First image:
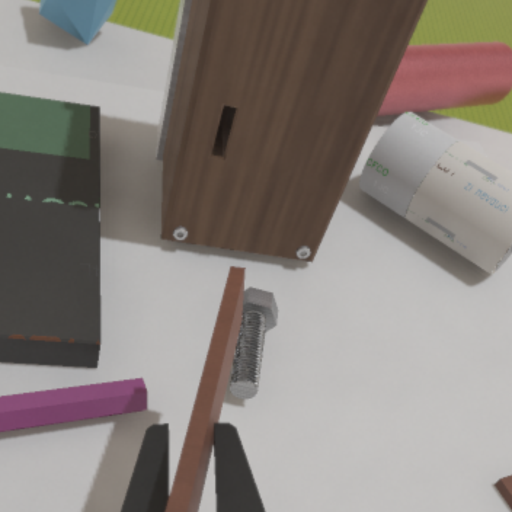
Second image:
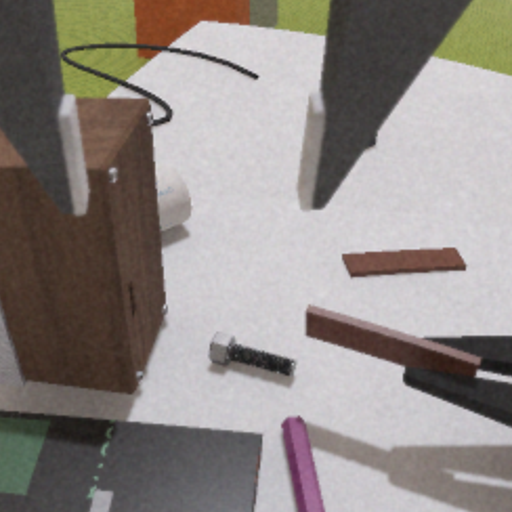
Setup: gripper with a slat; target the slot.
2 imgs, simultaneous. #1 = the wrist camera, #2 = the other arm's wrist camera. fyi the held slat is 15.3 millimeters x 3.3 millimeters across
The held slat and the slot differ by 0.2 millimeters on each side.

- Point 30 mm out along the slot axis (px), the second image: (210, 307)
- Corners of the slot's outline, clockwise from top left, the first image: (223, 106), (236, 108), (223, 158), (211, 156)
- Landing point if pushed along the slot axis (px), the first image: (223, 132)
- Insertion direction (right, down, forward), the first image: [-0.03, -0.78, 0.62]
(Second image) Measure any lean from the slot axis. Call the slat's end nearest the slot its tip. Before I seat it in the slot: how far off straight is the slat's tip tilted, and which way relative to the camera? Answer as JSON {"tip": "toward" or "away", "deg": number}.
{"tip": "away", "deg": 10}
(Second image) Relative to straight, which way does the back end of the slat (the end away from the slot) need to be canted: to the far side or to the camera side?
Far side
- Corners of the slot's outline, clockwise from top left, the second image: (132, 279), (136, 311), (133, 317), (129, 285)
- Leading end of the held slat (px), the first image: (236, 293)
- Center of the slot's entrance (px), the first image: (223, 133)
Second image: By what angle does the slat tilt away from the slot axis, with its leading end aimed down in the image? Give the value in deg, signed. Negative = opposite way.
-8
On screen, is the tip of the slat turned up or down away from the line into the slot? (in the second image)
up
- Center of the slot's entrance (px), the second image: (132, 298)
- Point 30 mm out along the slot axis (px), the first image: (228, 197)
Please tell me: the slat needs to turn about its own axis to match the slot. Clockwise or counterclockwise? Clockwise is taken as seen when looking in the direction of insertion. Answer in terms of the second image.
Clockwise
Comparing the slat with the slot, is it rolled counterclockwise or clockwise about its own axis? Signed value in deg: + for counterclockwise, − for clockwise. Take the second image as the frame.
+12
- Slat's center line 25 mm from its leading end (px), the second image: (372, 340)
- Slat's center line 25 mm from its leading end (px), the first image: (216, 373)
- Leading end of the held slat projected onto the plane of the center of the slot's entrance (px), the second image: (132, 298)
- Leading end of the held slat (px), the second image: (307, 320)
